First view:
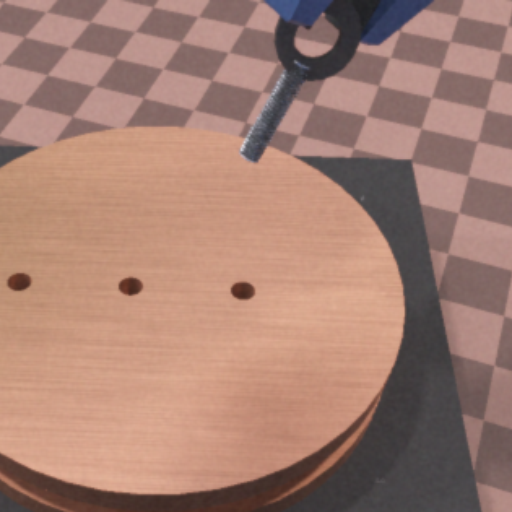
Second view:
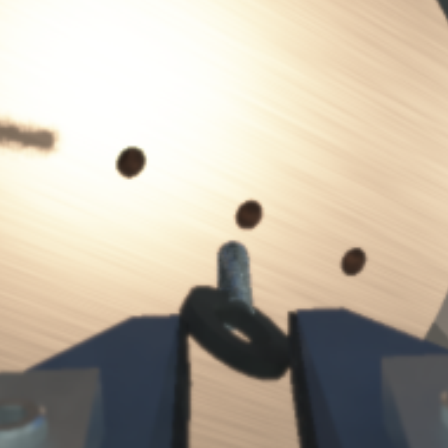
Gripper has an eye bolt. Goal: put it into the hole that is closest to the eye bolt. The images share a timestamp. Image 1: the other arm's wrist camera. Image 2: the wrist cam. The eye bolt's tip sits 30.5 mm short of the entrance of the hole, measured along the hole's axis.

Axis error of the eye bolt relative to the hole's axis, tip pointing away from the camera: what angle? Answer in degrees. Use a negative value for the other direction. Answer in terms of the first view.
-16
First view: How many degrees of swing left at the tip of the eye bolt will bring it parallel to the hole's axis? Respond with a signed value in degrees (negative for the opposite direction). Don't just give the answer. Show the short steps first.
Tip at (248, 156)
20 mm back along its center line: (311, 45)
If it were straight, that would be at (261, 46)
The difference has a component of 50.2 px right
At about 6.6 px/mm, that's 50.2 / 6.6 = 7.6 mm
Its rear end leans asin(7.6 / 20) = 22° that way, so its tip points left
=> -22
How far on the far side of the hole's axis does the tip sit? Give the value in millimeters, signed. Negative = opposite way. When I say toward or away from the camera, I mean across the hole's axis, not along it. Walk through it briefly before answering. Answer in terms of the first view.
The first view: tip at (248, 156), hole at (243, 290)
The second view: tip at (232, 255), hole at (131, 162)
Let g be the gap along the axis, d the offset away from the first view's camera, and s the offset to the right in the first view
s ≈ -2.1 mm
In the first view it looks 22.5 mm out along the axis: 0.68 g + 0.73 d + 0.01 s = 22.5
In the second view it looks 2.1 mm across the axis (down is positive): 1.0 d + 0.07 s = 2.1
Solving: g = 30.7 mm, d = 2.2 mm
=> 2.2
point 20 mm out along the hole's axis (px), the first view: (253, 214)
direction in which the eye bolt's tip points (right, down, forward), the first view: [-0.41, 0.66, 0.63]
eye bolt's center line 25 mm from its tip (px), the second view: (237, 347)
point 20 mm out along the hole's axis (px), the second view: (192, 205)
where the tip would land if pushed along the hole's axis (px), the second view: (133, 181)
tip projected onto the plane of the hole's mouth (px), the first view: (233, 281)
